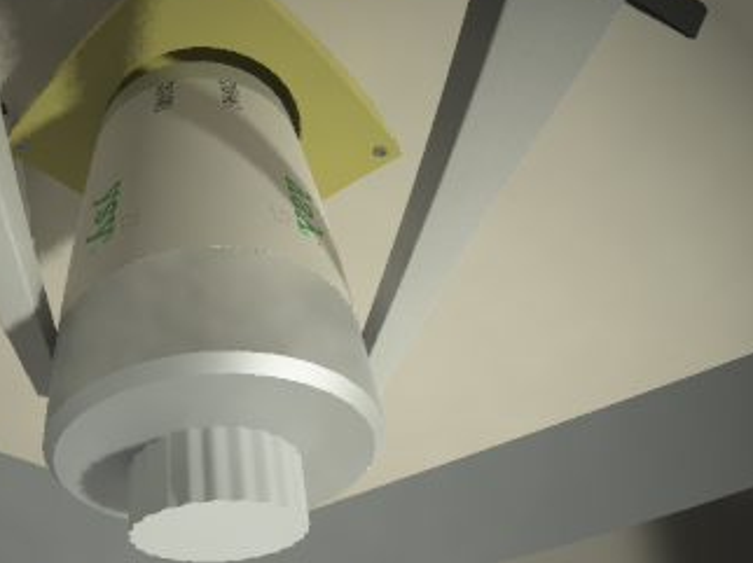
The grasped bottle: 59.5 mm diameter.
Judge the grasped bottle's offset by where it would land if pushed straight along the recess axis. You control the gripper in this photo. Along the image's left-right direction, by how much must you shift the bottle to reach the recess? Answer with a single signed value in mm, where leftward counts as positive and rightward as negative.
-1.7 mm

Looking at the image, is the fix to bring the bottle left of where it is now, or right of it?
The fix is to bring it right.

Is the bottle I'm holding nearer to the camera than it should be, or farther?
It's farther than it should be.

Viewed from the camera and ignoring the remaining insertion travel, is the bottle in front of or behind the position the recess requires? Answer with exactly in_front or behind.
behind

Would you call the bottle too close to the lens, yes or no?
No

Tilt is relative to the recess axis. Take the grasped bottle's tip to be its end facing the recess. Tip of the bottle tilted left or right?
Left
